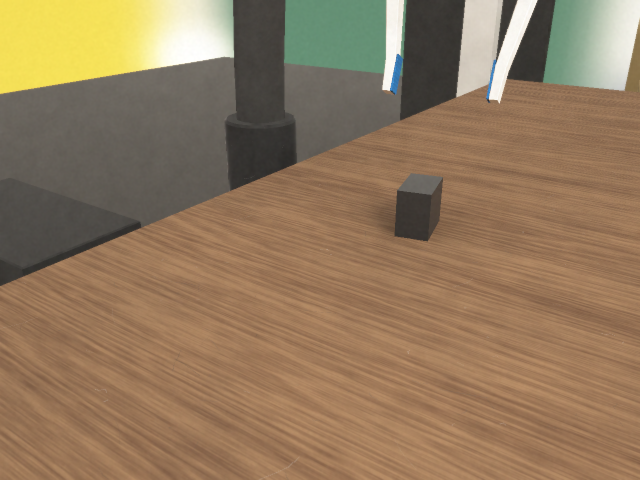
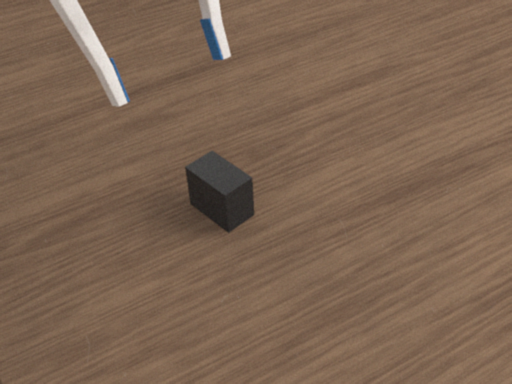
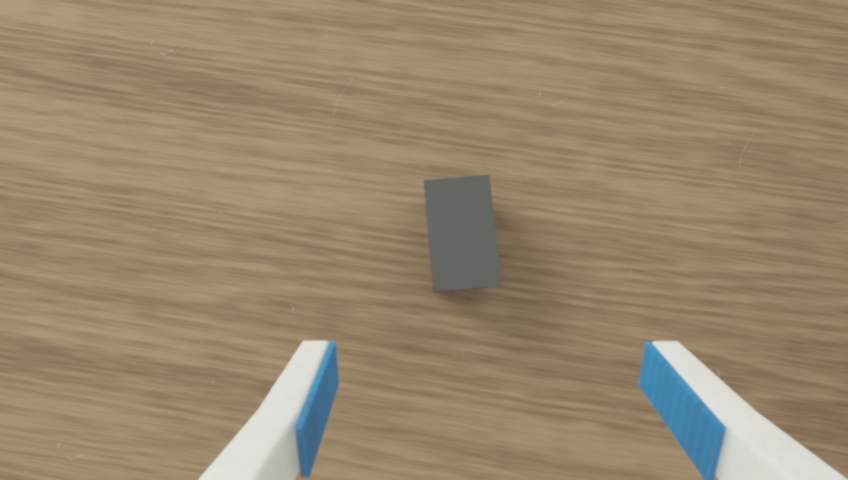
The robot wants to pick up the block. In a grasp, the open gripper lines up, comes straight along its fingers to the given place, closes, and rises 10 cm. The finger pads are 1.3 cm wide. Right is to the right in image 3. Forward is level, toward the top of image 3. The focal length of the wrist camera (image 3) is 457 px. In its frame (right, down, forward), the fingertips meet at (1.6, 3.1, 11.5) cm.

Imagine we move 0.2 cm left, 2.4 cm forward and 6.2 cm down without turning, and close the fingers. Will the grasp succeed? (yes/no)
yes

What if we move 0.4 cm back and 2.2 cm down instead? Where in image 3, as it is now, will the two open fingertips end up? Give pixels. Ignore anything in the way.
(352, 365) and (608, 365)

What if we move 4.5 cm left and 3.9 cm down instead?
(230, 345) and (454, 346)
